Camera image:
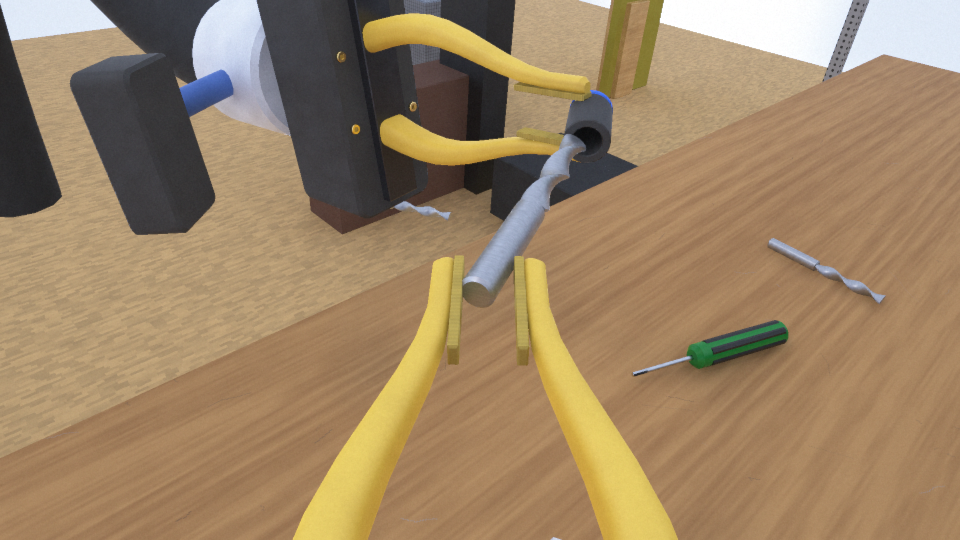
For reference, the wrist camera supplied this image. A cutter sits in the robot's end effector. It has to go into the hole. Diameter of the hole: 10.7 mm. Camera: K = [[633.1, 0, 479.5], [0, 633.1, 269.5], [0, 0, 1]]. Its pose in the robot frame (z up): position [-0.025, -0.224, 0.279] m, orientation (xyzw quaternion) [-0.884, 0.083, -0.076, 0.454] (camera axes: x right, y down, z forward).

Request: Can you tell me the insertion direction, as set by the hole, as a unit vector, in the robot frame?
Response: [0.40, 0.92, 0.03]
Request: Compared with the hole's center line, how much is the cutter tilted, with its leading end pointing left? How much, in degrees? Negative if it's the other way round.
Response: -10
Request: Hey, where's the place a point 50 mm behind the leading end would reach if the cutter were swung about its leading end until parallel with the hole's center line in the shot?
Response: [562, 216]
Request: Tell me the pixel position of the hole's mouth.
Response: [586, 141]
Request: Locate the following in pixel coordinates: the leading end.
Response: [575, 142]
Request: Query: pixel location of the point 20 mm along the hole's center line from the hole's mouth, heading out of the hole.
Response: [582, 167]
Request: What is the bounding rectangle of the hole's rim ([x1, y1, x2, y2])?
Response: [571, 127, 602, 155]
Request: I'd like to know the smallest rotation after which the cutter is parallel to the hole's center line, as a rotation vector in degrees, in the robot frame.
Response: [1, -1, 10]
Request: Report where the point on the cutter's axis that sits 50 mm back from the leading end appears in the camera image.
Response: [532, 208]
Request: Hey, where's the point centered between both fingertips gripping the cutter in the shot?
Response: [489, 264]
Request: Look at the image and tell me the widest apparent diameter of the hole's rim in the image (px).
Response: 31 px
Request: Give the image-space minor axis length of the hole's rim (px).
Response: 28 px
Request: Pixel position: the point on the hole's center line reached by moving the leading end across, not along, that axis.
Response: [586, 142]
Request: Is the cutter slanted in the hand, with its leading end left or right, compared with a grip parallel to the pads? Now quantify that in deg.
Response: Right, 20°
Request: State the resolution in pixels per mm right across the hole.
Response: 2.9
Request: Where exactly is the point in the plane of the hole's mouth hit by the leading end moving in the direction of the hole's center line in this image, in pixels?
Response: [575, 141]
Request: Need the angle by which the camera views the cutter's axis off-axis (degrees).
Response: 26°
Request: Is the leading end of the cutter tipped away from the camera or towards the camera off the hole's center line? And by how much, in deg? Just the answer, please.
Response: Away, 1°
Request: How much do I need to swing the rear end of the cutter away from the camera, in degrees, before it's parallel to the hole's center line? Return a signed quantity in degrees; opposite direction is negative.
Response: 1
